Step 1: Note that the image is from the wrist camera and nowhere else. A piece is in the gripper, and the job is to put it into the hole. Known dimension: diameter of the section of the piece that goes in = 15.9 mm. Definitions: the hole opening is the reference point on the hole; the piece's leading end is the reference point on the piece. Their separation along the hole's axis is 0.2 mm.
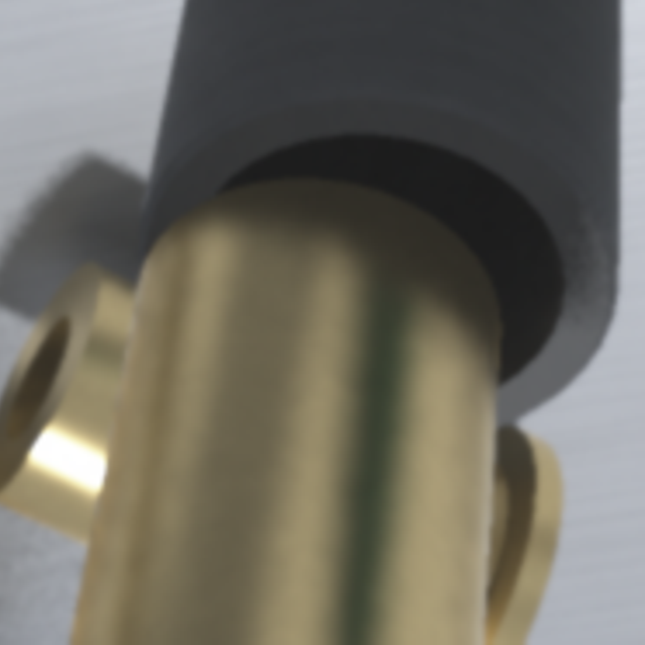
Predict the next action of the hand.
Move the piece 2.3 mm right and 2.6 mm to the near side. Then push it straight in.
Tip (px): x=318, y=316
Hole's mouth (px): x=376, y=277
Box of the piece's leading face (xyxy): [138, 179, 500, 446]
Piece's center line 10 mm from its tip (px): x=295, y=498
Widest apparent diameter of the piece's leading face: 363 px
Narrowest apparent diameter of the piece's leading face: 263 px
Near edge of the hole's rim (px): x=393, y=136
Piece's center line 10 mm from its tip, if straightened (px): x=295, y=498
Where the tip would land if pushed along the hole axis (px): x=318, y=314
